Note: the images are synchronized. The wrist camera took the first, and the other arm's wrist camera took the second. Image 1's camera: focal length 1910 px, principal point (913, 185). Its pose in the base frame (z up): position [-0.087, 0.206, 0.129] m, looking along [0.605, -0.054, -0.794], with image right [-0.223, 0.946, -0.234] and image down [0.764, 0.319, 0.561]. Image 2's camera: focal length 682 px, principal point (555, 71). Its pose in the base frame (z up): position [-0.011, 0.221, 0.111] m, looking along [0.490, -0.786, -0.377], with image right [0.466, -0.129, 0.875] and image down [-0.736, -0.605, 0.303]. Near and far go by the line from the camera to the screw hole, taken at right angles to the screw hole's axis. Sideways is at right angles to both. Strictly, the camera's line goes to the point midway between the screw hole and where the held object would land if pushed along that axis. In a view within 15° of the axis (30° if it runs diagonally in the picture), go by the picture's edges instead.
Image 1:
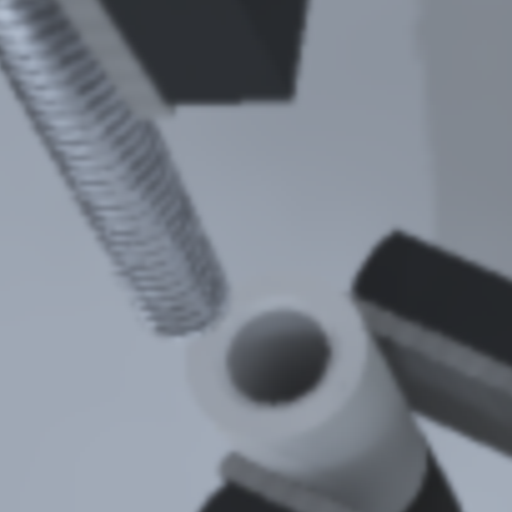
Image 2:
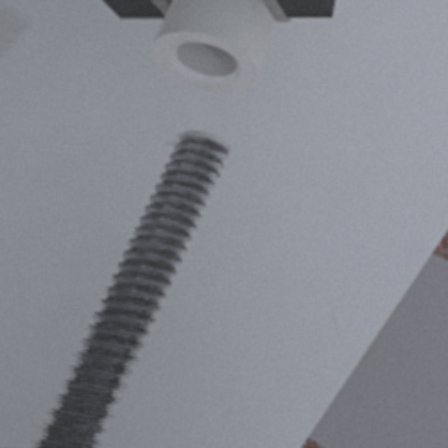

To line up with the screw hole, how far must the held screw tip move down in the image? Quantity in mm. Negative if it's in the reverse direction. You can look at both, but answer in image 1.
0.2
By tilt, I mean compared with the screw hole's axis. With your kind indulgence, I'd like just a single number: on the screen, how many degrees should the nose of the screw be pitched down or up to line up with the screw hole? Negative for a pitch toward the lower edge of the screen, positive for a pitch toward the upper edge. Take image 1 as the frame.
+11°
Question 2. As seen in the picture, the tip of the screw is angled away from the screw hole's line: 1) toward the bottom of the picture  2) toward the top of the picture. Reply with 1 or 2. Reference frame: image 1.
1
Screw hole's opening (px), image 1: (276, 353)
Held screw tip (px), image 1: (185, 304)
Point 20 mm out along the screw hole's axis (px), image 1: (201, 244)
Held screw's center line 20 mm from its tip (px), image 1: (94, 121)
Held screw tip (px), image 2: (206, 140)
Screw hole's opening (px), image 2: (205, 63)
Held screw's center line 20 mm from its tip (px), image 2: (127, 312)
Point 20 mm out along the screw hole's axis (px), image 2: (147, 212)
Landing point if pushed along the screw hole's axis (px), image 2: (228, 80)
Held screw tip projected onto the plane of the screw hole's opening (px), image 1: (220, 349)
